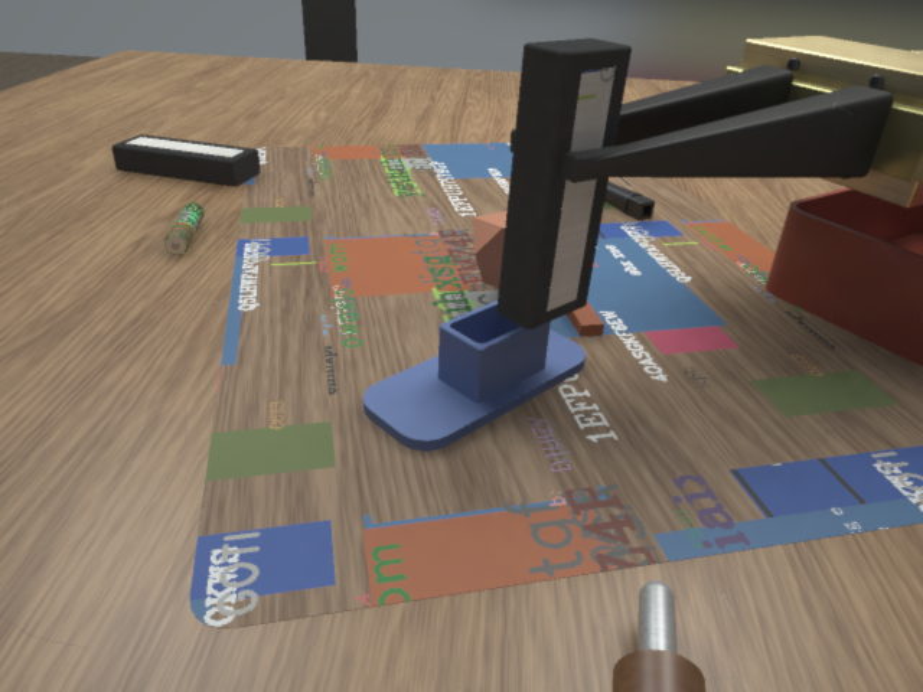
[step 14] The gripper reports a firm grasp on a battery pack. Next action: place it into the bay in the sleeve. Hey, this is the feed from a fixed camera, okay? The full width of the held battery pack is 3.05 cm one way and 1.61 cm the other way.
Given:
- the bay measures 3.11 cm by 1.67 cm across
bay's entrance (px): [496, 320]
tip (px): [542, 308]
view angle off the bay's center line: 61 deg
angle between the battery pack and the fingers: 89 deg
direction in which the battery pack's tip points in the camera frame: [-0.06, 0.85, 0.52]
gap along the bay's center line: 5.9 mm
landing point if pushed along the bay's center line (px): [540, 323]
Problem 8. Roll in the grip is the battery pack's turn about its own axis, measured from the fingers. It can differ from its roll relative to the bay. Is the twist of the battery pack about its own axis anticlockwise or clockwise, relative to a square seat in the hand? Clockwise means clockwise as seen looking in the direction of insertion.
anticlockwise
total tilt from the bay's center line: 1 deg
